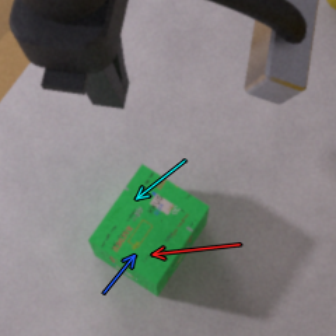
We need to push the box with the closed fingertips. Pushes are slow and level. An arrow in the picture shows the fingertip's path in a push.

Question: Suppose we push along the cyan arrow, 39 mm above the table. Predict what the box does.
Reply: It slides, and turns counterclockwise by about 30° (seen from above).
